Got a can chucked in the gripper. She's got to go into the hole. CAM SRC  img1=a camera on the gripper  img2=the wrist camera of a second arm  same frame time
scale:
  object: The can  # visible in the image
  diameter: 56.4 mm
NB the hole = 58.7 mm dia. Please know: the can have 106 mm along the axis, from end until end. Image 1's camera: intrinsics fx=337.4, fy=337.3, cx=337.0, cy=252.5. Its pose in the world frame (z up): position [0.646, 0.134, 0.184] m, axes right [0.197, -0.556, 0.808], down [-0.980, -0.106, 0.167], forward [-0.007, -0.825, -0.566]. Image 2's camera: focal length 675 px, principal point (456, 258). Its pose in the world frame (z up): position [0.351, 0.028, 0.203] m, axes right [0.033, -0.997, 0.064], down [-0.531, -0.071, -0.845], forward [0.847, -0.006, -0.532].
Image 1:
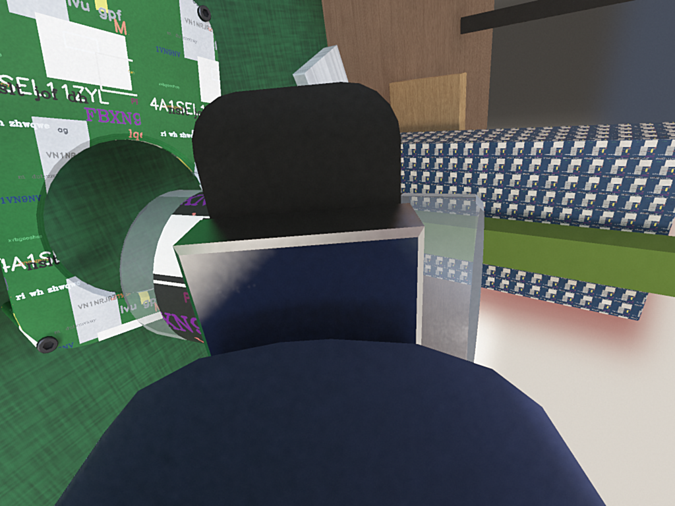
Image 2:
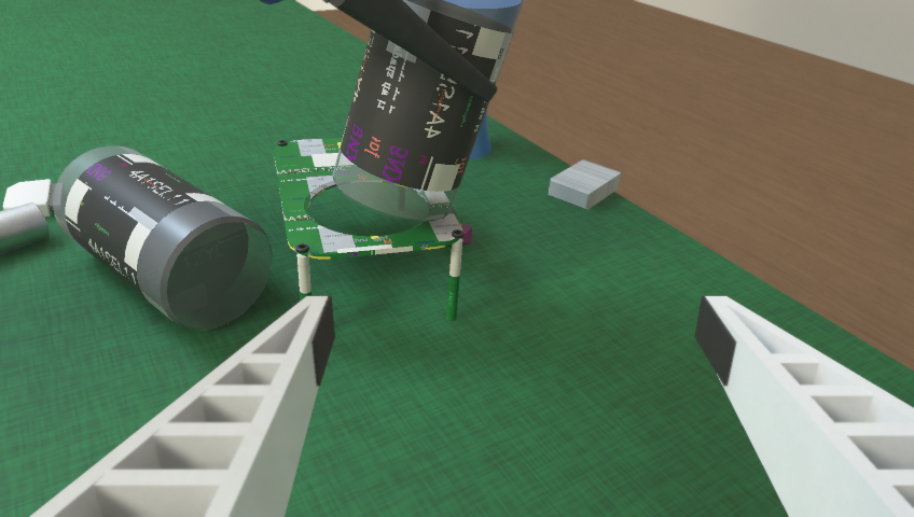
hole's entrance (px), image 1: (142, 219)
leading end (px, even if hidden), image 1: (183, 262)
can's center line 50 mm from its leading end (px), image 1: (297, 274)
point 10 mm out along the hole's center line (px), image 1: (155, 222)
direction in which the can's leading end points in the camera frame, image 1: [-0.94, -0.07, 0.34]
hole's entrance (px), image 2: (369, 203)
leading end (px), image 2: (391, 194)
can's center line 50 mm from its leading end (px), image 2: (423, 90)
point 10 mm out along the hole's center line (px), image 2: (369, 185)
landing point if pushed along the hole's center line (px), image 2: (391, 218)
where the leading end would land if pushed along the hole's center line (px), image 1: (166, 256)

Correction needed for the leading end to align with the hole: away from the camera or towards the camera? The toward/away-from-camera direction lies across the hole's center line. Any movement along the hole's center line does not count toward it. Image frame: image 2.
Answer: away

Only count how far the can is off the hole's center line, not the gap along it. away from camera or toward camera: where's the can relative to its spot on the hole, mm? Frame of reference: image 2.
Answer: toward camera, 14.9 mm

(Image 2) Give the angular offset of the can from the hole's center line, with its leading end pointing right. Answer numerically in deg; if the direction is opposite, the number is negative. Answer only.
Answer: -15

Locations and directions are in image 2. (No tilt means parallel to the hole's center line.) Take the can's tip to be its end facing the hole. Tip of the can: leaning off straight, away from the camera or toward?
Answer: Toward
